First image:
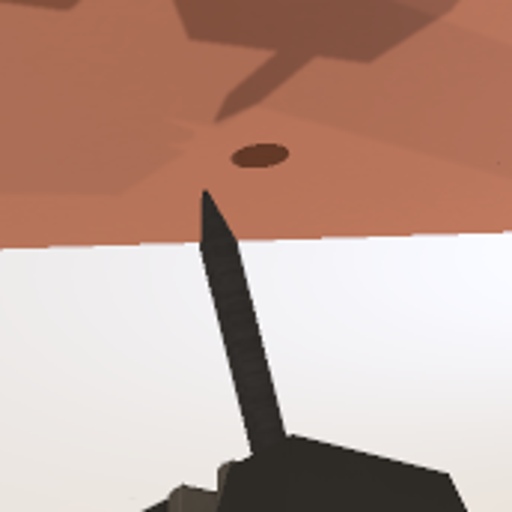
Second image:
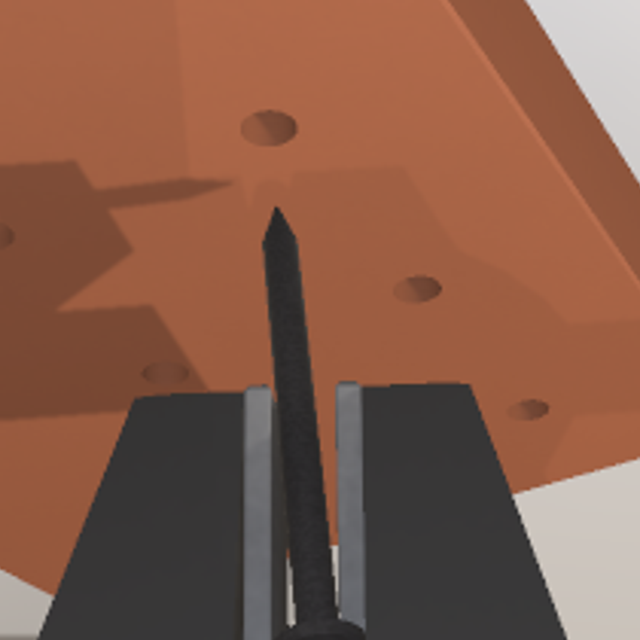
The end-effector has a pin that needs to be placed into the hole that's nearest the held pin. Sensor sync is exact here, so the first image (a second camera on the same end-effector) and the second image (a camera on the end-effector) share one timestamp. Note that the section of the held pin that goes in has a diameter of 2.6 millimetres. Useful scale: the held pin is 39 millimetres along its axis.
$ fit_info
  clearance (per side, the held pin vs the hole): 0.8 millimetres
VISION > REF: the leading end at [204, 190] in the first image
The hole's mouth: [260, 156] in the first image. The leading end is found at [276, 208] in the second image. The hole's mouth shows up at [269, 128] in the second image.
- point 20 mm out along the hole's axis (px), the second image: [277, 361]
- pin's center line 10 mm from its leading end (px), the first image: [240, 332]
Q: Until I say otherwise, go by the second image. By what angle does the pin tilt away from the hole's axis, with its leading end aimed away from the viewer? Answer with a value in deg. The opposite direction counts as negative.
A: 11.5
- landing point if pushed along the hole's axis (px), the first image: [199, 144]
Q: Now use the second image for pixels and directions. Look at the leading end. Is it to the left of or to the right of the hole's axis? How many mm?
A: 0.3 mm right
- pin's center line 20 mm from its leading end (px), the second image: [296, 408]
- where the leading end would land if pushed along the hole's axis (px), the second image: [275, 172]
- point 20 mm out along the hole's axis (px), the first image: [295, 429]
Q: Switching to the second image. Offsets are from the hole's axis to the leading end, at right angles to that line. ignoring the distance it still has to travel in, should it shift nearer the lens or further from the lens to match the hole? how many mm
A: nearer the lens, 5.2 mm
